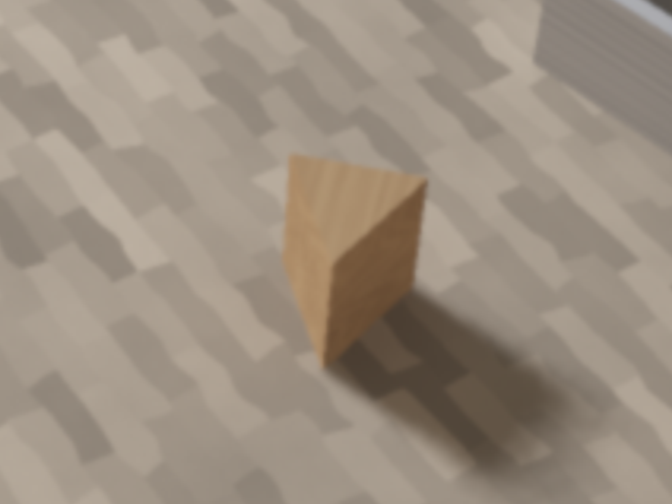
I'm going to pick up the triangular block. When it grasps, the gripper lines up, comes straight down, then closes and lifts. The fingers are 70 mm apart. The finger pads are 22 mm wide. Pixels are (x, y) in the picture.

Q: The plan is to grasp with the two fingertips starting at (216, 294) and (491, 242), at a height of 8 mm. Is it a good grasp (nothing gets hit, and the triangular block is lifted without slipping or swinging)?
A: Yes
